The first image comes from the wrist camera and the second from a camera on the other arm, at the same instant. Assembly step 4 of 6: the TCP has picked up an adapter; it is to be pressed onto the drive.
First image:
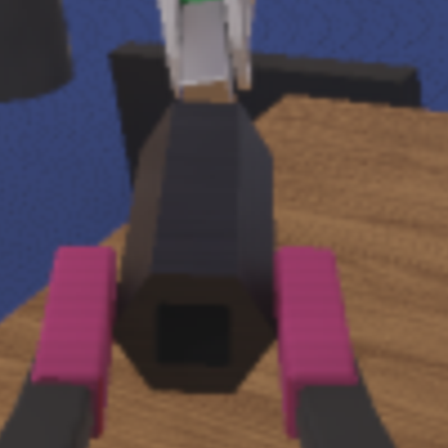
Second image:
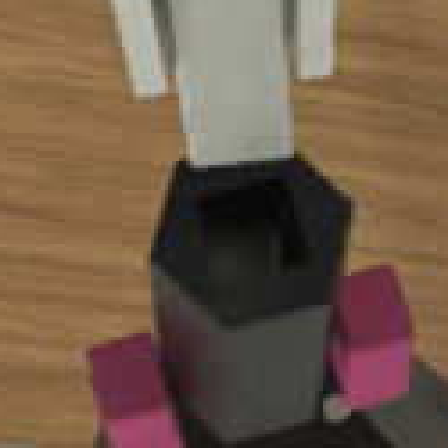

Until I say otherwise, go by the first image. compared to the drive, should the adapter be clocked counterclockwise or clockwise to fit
counterclockwise
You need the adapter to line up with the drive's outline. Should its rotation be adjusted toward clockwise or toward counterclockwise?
It should be adjusted toward counterclockwise.
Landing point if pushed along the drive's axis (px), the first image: [205, 88]
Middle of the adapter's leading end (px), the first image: [206, 151]
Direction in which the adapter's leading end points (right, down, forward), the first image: [0.04, -0.38, 0.92]
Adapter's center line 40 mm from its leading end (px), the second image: [249, 341]
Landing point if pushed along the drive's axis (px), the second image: [243, 145]
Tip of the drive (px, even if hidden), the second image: [237, 116]
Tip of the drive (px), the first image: [207, 102]
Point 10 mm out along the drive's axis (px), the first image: [207, 128]
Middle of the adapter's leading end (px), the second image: [252, 230]
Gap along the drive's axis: 23 mm
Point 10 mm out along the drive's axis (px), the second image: [241, 156]
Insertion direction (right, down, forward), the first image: [0.00, -0.38, 0.93]
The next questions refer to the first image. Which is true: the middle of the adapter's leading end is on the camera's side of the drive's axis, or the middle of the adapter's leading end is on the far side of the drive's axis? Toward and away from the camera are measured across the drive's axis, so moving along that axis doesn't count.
Camera's side
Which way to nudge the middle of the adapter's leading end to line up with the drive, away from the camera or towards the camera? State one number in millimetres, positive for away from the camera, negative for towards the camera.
3
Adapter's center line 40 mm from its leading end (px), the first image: [195, 300]
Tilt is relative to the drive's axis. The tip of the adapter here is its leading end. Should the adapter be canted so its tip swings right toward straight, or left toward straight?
Left
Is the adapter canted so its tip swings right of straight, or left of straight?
Right
